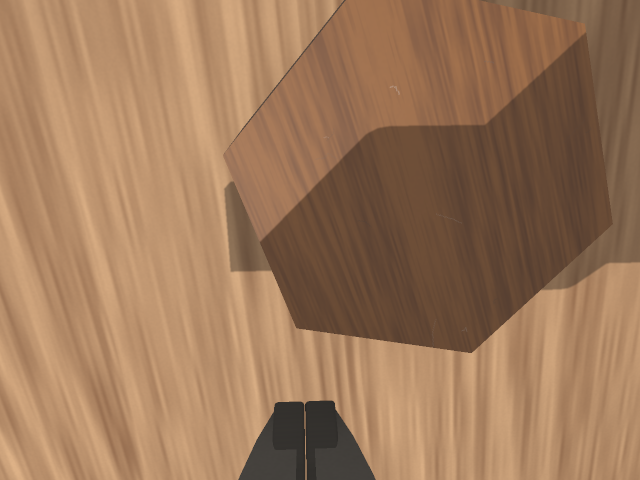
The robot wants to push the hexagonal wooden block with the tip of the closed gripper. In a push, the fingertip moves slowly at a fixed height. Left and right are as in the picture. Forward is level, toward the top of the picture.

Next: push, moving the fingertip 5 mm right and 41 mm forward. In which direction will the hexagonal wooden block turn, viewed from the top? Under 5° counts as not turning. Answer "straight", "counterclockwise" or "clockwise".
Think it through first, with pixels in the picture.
The push goes from (304, 417) to (326, 255).
In the picture, it goes mostly up.
The center of mass is at (405, 169). Projected to the push's height, it's at (419, 183).
The push's line passes left of the center of mass.
Pushing up, left of the center of mass, turns it clockwise.
Answer: clockwise
